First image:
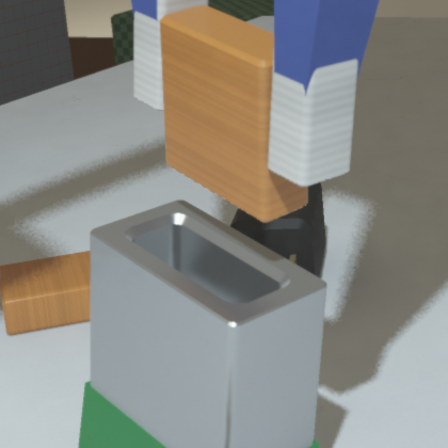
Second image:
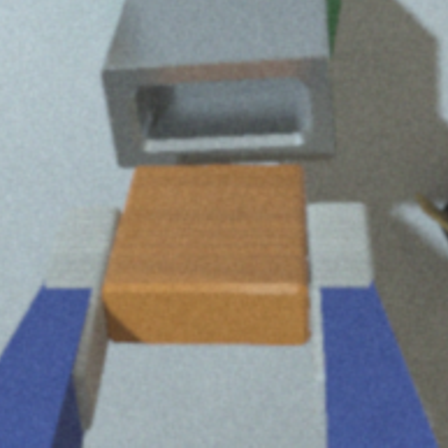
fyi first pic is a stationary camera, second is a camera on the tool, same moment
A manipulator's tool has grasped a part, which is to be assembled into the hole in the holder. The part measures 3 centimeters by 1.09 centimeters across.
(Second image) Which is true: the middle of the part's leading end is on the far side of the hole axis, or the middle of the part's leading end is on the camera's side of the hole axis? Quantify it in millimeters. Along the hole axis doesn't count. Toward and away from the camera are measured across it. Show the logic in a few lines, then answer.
The second image: leading end at (220, 189), hole at (219, 115)
The first image: leading end at (234, 185), hole at (205, 255)
Let g be the gap along the axis, d the offset away from the second image's camera, and s the offset to the right in the second image
s ≈ 1.6 mm
In the second image it looks 12.5 mm out along the axis: 0.59 g + 0.81 d - 0.01 s = 12.5
In the first image it looks 12.9 mm out along the axis: 0.87 g + 0.24 d + 0.42 s = 12.9
Solving: g = 12.3 mm, d = 6.5 mm
Final answer: 6.5 mm to the far side

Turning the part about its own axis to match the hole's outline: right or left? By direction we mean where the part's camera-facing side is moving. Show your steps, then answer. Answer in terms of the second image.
Across its leading end, its midline runs from (140, 189) to (300, 188)
Matched to the hole, that would run from (141, 192) to (300, 185)
So it's rolled about 3° right
Final answer: left

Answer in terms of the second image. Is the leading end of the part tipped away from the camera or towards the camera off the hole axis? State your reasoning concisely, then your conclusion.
If it were straight, the part would be seen about 40° from end-on
It's seen about 36° from end-on
Its tail end leans 40 - 36 = 4° towards the camera, so its leading end points away from the camera
Final answer: away
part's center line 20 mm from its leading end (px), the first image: (232, 86)
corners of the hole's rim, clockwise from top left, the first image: (127, 232), (177, 215), (287, 279), (236, 301)
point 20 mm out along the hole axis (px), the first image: (209, 156)
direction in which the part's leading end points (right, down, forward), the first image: [0.01, 0.91, 0.42]
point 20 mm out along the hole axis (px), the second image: (210, 188)
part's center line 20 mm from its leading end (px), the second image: (211, 268)
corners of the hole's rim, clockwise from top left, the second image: (132, 92), (300, 83), (305, 138), (141, 145)
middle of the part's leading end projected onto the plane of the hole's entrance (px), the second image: (224, 145)
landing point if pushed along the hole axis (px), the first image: (231, 244)

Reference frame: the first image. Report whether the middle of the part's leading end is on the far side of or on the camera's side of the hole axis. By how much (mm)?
4.7 mm to the far side

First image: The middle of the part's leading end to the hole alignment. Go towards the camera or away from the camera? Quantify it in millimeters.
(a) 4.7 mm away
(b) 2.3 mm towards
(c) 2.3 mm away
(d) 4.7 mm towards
d

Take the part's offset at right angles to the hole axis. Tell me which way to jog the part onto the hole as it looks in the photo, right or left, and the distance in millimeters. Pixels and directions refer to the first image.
Left, 4.8 millimeters
